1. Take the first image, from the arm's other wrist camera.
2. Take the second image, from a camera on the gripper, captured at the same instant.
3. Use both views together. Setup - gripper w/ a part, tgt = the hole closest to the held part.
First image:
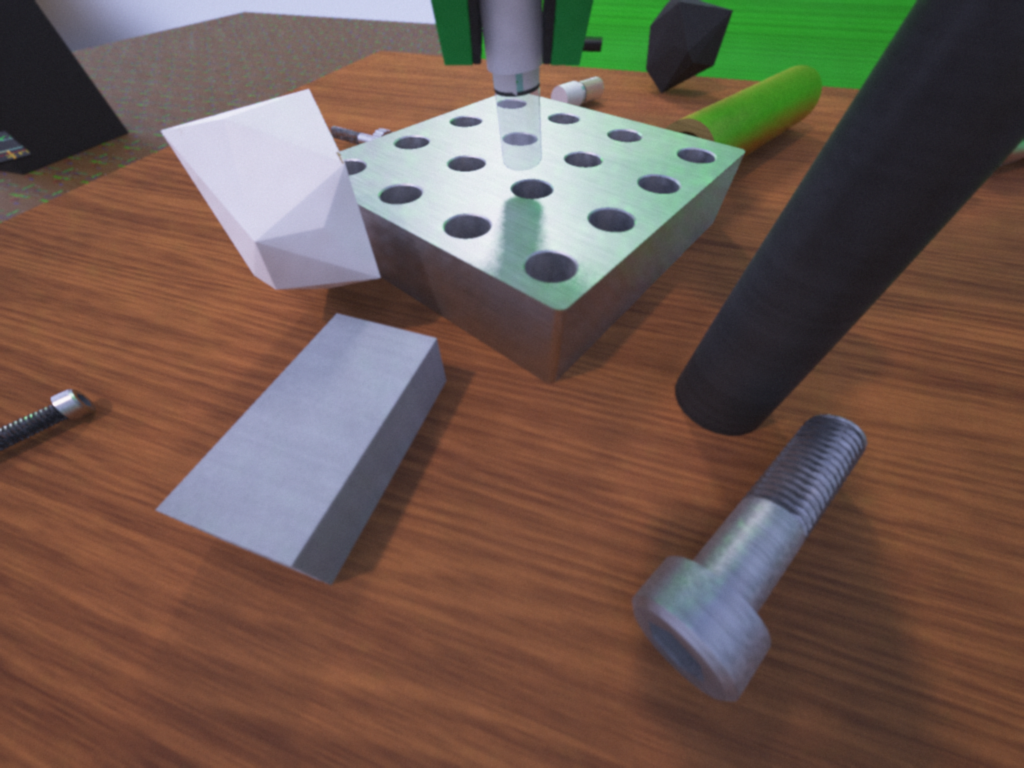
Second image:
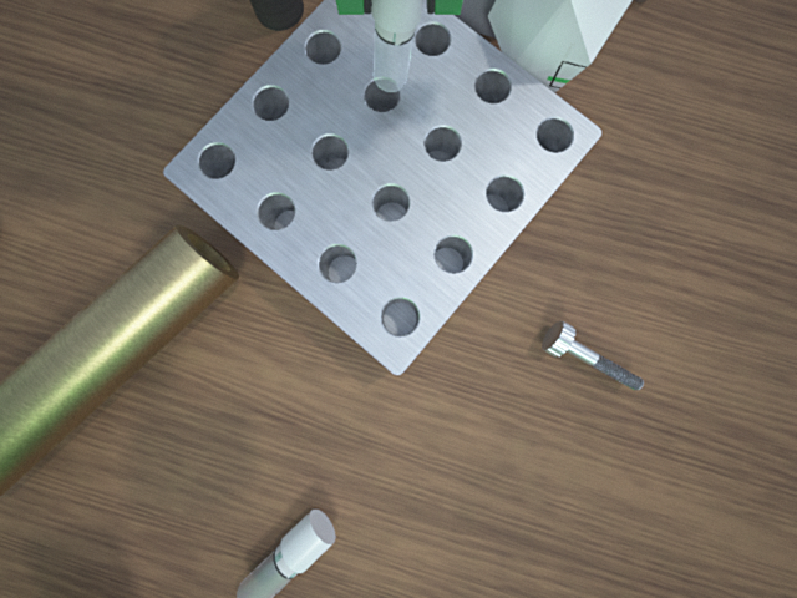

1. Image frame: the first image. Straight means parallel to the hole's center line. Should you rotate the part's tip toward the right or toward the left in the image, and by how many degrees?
Toward the left, 6°
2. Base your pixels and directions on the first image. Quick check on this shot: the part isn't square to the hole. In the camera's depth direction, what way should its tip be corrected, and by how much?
Toward the camera, 4°
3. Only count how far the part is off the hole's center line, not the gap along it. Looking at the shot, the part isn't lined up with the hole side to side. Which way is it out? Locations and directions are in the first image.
Left
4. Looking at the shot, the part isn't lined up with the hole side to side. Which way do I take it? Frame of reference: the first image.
Right
